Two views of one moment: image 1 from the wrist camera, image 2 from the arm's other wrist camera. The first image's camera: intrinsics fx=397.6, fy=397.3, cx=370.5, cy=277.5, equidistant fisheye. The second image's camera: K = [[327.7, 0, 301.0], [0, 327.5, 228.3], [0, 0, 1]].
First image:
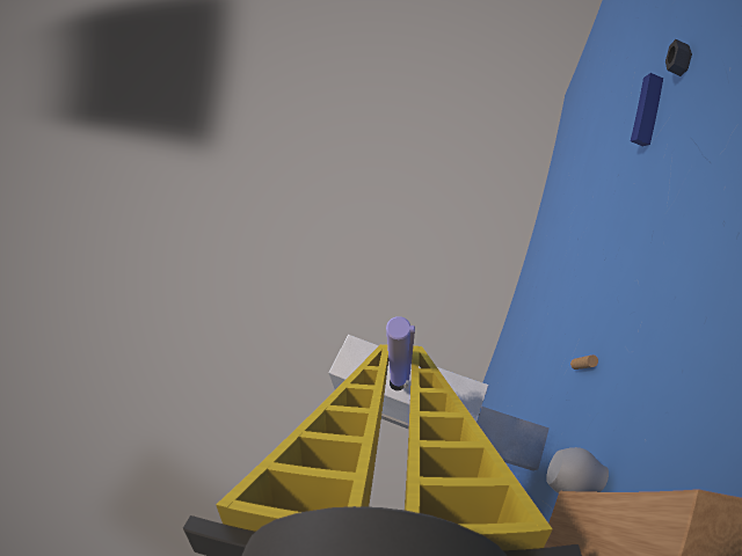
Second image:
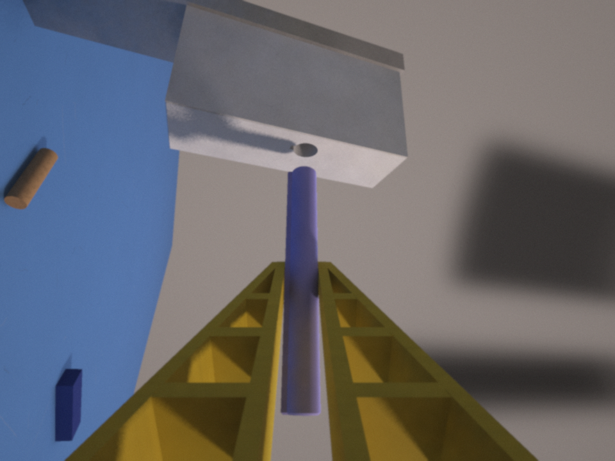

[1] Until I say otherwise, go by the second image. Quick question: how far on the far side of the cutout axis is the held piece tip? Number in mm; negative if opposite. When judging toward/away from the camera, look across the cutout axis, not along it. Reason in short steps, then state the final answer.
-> The second image: tip at [304, 172], cutout at [305, 150]
The first image: tip at [398, 378], cutout at [397, 383]
Let g be the gap along the axis, d the offset away from the second image's camera, and s the offset to the right in the second image
s ≈ -0.3 mm
In the second image it looks 9.0 mm out along the axis: 0.83 g + 0.56 d = 9.0
In the first image it looks 3.0 mm out along the axis: 0.32 g + 0.95 d - 0.02 s = 3.0
Solving: g = 11.3 mm, d = -0.6 mm
So: -0.6
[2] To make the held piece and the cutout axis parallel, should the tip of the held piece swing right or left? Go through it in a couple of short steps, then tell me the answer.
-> Tip at [304, 172]
50 mm back along its center line: [303, 291]
If it were straight, that would be at [299, 294]
The difference has a component of 3.7 px right
At about 2.85 px/mm, that's 3.7 / 2.85 = 1.3 mm
Its rear end leans asin(1.3 / 50) = 1° that way, so its tip points left
So: right
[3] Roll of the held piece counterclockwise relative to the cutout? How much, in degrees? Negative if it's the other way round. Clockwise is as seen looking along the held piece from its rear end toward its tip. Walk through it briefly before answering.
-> Across its tip, its midline runs from [291, 172] to [316, 172]
Matched to the cutout, that would run from [291, 170] to [315, 175]
So it's rolled about 18° counterclockwise
So: 18
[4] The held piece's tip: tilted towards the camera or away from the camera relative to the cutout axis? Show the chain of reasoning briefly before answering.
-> If it were straight, the held piece would be seen about 59° from end-on
It's seen about 53° from end-on
Its rear end leans 59 - 53 = 6° towards the camera, so its tip points away from the camera
So: away
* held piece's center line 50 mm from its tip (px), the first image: [398, 354]
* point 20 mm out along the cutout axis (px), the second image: [304, 192]
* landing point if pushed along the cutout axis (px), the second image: [304, 149]
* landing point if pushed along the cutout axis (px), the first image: [397, 384]
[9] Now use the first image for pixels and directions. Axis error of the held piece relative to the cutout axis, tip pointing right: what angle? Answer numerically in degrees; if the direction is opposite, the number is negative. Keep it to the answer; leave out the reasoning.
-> 1
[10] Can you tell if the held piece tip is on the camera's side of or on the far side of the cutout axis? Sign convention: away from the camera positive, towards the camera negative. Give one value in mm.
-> -0.7
